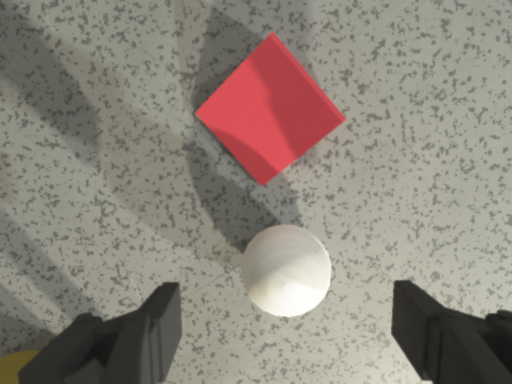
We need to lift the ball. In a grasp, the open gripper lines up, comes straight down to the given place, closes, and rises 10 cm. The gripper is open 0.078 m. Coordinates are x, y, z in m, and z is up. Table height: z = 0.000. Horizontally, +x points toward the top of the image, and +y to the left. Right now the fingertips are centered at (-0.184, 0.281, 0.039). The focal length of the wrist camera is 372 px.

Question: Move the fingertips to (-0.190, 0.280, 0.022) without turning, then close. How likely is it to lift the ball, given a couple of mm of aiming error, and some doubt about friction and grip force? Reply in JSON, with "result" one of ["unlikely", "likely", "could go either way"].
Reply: {"result": "likely"}

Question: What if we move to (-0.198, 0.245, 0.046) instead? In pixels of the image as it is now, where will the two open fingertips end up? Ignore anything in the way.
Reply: (277, 354) and (495, 352)

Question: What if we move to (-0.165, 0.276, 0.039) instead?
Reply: (191, 258) and (406, 256)

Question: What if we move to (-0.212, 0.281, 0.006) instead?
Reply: (197, 331) and (362, 330)
